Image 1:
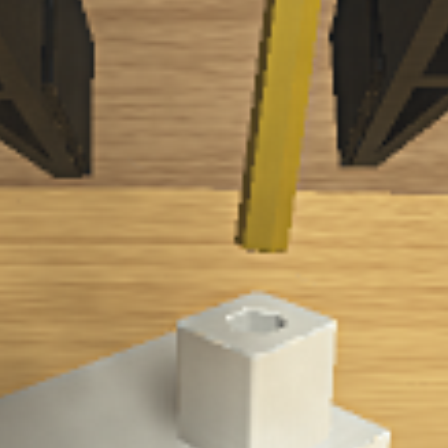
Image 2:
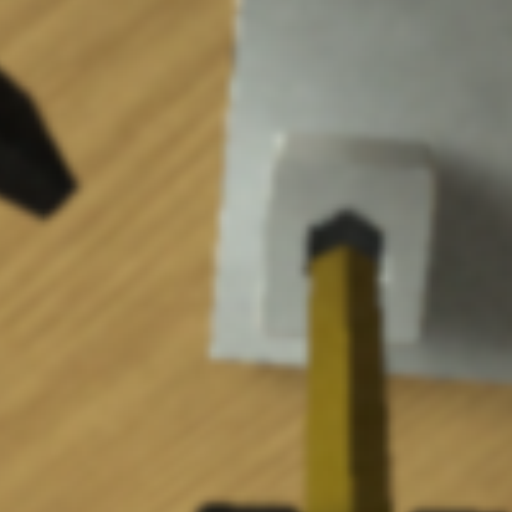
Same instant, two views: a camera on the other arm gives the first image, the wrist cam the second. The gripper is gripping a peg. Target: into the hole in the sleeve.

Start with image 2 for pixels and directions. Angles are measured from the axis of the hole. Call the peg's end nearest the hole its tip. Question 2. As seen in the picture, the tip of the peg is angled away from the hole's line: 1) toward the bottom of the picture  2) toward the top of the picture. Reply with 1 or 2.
2

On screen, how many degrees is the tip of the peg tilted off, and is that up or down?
12°, up
